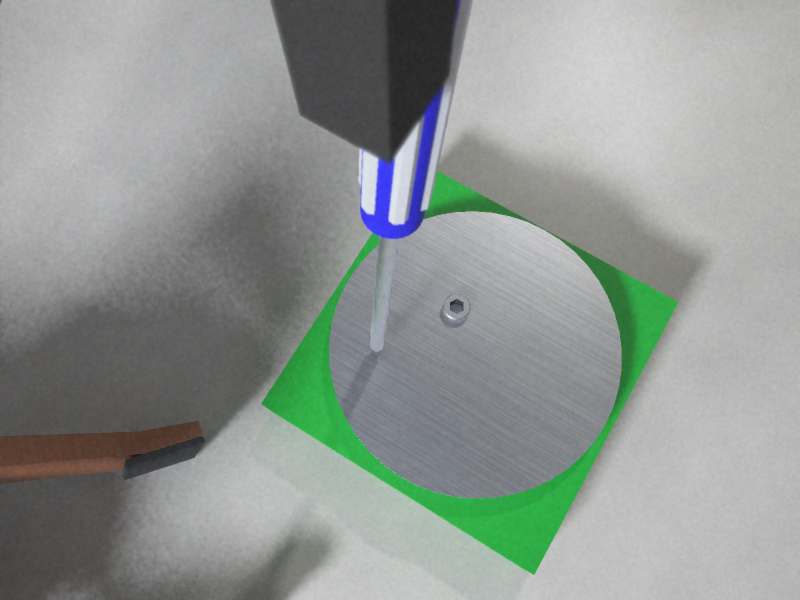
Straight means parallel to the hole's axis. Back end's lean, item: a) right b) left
a

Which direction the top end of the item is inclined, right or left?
It is inclined to the right.

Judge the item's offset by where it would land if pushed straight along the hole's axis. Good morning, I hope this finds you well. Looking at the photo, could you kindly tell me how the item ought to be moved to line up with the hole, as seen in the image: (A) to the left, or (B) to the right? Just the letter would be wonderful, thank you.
B

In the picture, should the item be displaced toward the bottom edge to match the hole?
No

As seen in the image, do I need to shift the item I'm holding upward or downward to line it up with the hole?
upward

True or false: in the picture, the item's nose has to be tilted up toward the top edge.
True

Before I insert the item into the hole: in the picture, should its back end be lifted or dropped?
Dropped

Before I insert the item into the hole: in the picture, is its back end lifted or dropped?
Lifted
